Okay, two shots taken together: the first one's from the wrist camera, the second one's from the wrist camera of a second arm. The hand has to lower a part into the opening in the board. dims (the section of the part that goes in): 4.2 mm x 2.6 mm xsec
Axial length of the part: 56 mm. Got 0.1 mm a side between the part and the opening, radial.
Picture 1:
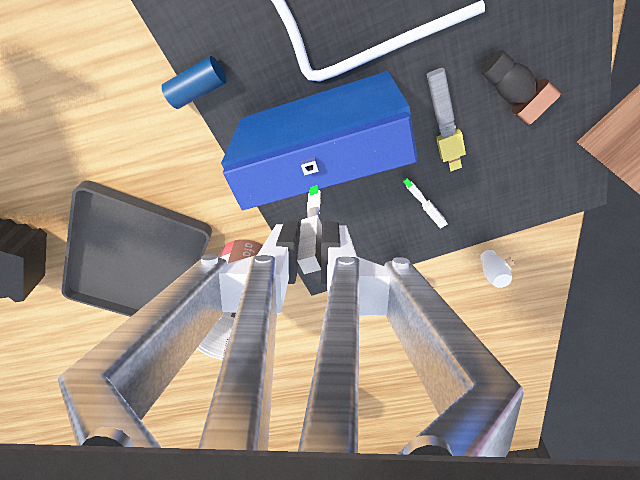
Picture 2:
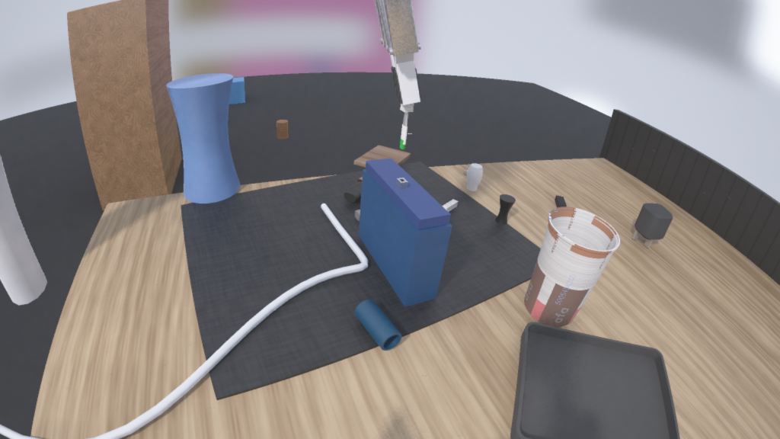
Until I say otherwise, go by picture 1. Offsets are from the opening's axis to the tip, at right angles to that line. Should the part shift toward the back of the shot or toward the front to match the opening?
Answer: Toward the back
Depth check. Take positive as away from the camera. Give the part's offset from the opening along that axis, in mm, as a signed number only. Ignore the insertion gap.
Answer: -2.3
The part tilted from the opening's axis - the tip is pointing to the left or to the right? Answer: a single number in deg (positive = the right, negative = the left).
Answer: 2
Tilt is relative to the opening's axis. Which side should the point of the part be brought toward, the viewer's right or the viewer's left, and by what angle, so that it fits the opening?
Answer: The viewer's left, 2°
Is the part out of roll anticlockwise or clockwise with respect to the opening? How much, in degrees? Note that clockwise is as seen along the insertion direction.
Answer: Hard to tell from this view: probably between 18° clockwise and 14° anticlockwise. A closer look or another angle would help.
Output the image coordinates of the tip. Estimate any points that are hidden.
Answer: (314, 188)
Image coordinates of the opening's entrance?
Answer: (309, 168)
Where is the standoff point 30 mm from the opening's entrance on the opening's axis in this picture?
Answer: (308, 197)
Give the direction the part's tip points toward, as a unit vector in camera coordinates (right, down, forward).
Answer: [0.03, -0.60, 0.80]
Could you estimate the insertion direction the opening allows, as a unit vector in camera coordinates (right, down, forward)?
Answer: [-0.01, -0.61, 0.80]
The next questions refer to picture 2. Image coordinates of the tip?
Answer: (402, 148)
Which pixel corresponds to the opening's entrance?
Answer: (402, 180)
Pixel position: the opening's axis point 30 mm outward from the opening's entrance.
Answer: (406, 144)
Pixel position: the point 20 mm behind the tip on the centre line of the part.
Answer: (405, 123)
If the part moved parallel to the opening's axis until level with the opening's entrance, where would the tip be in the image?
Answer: (399, 178)
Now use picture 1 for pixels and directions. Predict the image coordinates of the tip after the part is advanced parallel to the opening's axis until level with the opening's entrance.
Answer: (315, 164)
